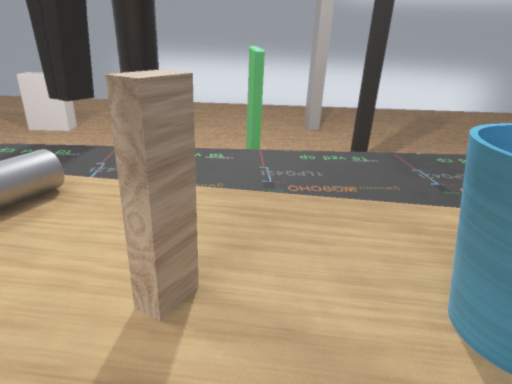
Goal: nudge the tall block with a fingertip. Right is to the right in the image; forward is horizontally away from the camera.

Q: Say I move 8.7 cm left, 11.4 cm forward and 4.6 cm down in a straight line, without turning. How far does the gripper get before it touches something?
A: All the way
